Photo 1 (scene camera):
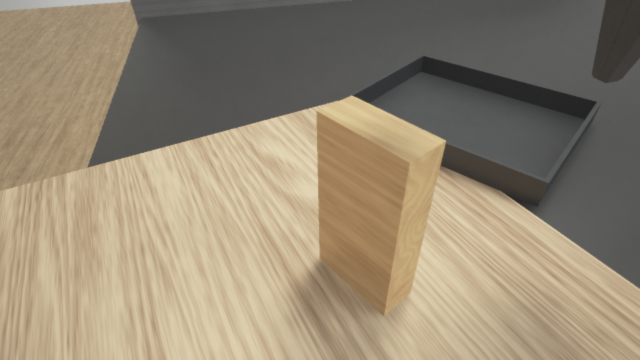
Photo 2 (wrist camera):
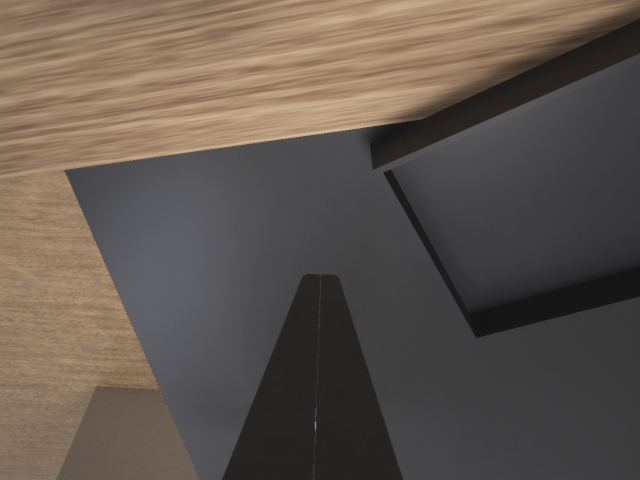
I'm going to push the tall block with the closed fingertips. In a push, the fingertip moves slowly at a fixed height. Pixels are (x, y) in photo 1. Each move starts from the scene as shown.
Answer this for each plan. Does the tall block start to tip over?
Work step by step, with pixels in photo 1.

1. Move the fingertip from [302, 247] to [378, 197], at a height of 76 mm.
Center of mass: [368, 212]
The push is 76 mm up, and the edge of the base is 14 mm past the center of mass.
Tipping takes table friction over about 0.2, and most tables have more.
Answer: Yes.

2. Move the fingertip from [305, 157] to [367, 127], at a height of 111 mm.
Center of mass: [368, 212]
The push is 111 mm up, and the edge of the base is 15 mm past the center of mass.
Tipping takes table friction over about 0.1, and most tables have more.
Answer: Yes.
